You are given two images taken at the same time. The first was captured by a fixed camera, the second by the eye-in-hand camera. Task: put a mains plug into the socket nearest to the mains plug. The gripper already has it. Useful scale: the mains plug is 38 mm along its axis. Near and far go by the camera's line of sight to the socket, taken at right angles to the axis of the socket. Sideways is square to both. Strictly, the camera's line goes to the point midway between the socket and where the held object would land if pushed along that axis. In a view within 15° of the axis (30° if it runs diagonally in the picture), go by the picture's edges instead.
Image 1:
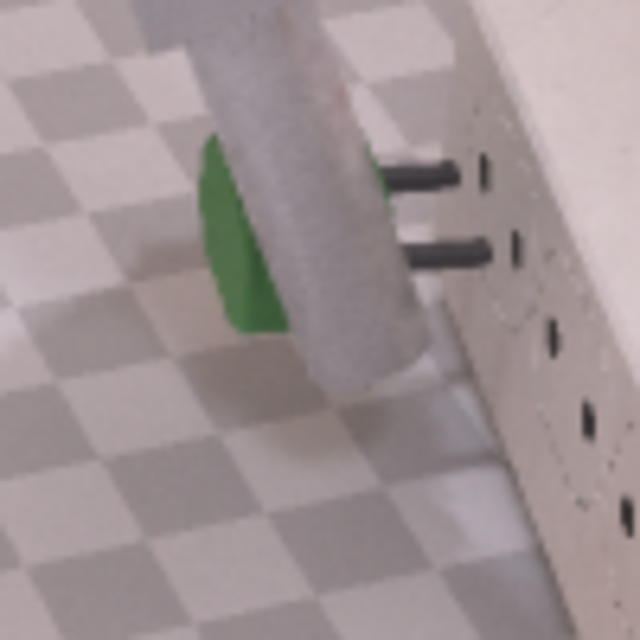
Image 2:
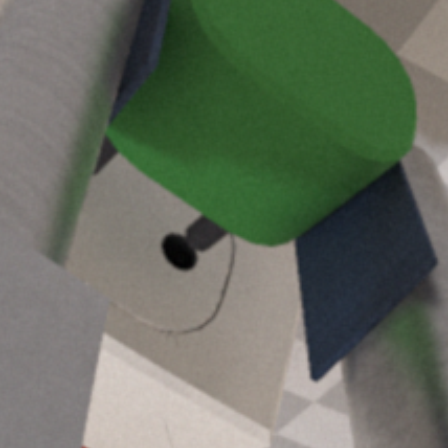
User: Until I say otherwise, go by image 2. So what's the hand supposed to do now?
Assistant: It's lined up and straight, so slide it straight in.
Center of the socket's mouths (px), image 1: (500, 211)
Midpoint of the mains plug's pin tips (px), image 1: (472, 212)
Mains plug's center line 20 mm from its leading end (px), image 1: (342, 223)
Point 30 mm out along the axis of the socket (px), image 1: (304, 228)
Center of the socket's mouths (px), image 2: (125, 215)
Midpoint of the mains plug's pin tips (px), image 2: (140, 202)
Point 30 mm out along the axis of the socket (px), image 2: (251, 101)
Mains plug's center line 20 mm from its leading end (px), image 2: (223, 127)
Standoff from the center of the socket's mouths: 4.2 mm
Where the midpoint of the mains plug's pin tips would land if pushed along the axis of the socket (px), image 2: (125, 216)
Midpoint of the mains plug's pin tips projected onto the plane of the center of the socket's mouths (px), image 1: (500, 210)
